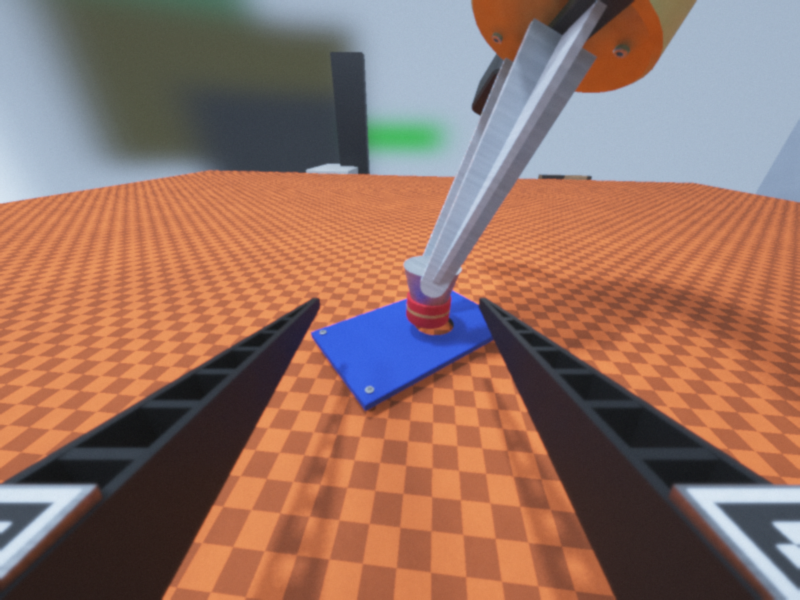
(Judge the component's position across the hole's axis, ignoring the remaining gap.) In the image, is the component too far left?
Yes
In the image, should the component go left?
No
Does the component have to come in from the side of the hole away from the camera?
No
